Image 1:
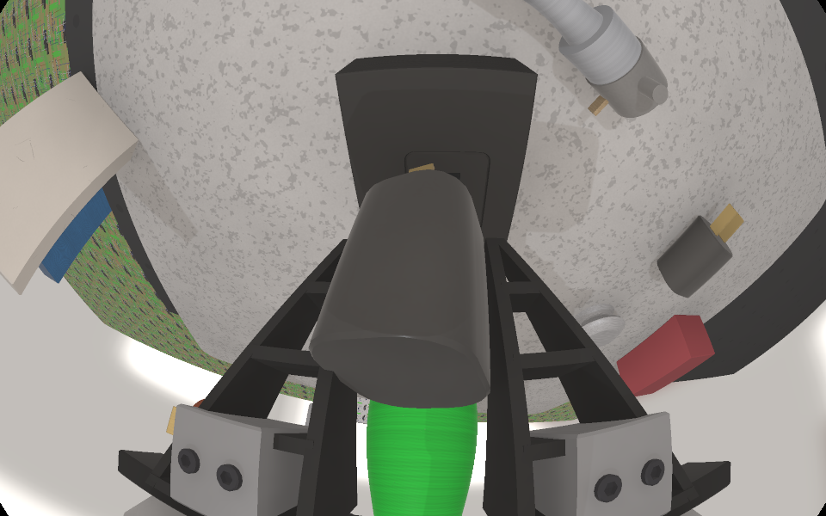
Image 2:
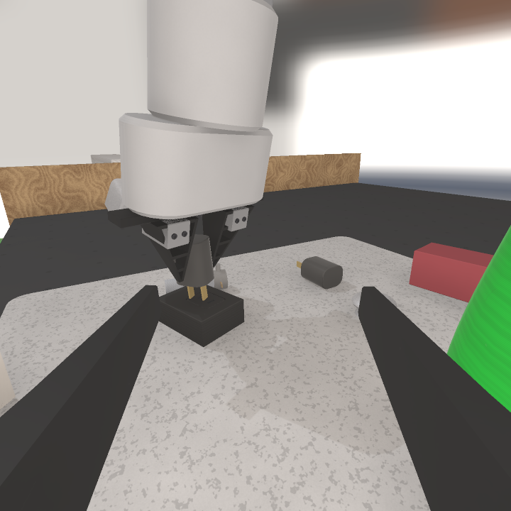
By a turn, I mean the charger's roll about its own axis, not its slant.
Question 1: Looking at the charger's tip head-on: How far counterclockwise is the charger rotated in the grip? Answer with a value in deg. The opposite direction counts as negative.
-18
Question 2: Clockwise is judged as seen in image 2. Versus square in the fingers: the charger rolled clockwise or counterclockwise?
counterclockwise
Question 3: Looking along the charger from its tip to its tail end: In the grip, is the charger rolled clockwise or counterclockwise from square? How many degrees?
18 degrees clockwise
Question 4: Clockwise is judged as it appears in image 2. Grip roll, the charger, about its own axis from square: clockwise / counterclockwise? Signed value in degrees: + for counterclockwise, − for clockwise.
18
